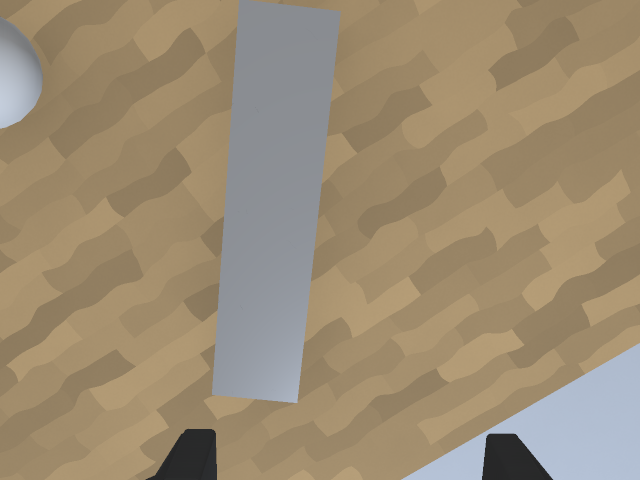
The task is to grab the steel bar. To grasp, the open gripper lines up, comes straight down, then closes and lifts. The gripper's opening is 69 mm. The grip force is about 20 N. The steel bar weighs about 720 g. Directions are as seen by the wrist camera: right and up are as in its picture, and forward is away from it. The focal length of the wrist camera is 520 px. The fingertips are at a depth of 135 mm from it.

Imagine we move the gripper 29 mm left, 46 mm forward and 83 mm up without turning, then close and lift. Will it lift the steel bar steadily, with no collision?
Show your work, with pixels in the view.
Open fingertips: (160, 167) and (358, 170)
Their height above the table: 7 mm
Way in: clear.
The fingers overlap it by 16 mm from their tips.
Width at the pads: 30 mm
Once gripped, the pads press on it head-on.
Weight: about 720 g
Center of mass: (273, 212), 15 mm horizontally from the middle of where it's gripped
The pads can hold that.
Answer: Yes

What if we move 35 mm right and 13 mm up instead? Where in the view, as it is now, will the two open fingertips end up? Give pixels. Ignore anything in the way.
(352, 413) and (616, 417)

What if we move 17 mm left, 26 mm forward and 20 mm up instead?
(180, 361) and (402, 364)

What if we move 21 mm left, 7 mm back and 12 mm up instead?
(125, 428) and (405, 432)
